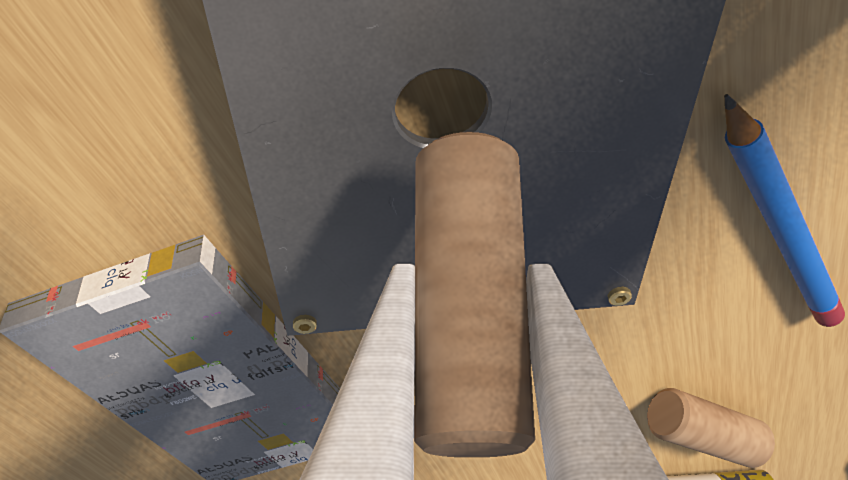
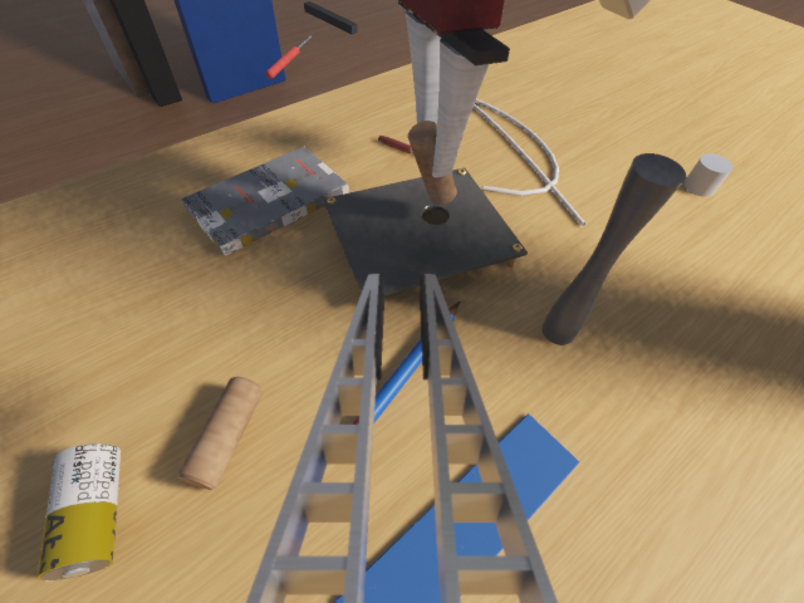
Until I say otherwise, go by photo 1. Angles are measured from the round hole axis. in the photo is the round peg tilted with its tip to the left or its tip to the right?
right

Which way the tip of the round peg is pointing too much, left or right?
It points too much to the right.

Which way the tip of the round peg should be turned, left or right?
It should be turned to the left.

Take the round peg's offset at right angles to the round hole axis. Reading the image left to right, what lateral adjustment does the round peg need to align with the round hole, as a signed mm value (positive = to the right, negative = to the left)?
-3.0 mm

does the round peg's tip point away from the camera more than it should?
no

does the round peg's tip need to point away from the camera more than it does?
yes

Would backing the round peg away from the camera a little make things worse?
No

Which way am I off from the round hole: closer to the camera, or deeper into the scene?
Closer to the camera.

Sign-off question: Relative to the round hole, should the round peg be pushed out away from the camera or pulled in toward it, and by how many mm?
Out away from the camera, 2.6 mm
